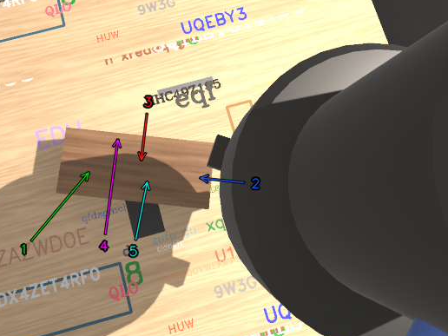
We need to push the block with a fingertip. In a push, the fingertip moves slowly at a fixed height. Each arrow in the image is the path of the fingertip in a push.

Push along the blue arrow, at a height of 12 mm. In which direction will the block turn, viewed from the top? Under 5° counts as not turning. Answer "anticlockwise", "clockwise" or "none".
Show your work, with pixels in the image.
The push goes from (243, 182) to (200, 178).
In the image, it goes mostly left.
The center of mass is at (138, 170).
The push's line passes through the center of mass.
Pushing left, through the center of mass, slides it with almost no turn.
Answer: none
